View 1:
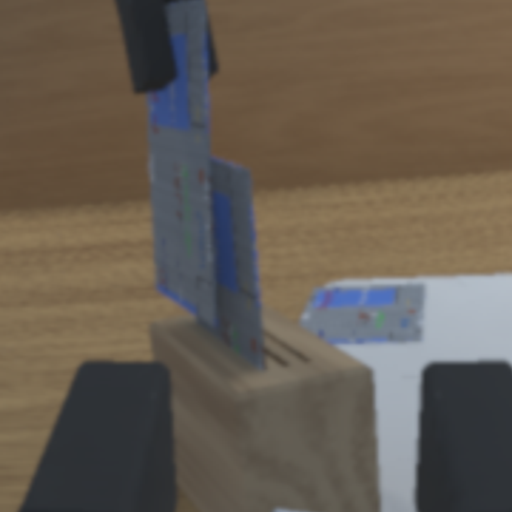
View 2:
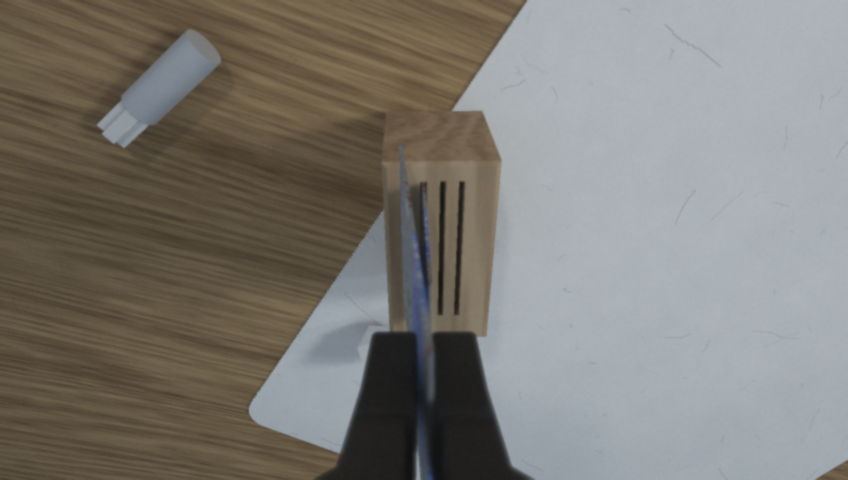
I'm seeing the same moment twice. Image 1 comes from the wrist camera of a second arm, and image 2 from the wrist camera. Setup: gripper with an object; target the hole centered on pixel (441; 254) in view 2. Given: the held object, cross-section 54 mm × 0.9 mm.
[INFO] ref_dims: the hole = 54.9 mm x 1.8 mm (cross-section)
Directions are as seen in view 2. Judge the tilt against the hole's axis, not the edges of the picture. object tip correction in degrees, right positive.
3

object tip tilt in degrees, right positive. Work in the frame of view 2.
-3

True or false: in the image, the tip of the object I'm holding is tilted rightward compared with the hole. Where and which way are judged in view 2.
False

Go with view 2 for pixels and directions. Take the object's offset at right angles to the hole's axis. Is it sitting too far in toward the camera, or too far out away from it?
Too far in toward the camera

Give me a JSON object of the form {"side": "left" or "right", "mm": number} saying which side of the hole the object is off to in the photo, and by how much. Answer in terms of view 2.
{"side": "left", "mm": 12.0}

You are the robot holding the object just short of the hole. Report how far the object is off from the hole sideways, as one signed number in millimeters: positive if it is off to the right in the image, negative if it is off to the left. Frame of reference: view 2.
-12.0 mm

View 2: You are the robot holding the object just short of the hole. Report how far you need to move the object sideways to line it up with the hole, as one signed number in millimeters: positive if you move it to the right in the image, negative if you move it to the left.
+12.0 mm

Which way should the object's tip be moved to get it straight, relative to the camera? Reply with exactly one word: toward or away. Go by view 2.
toward
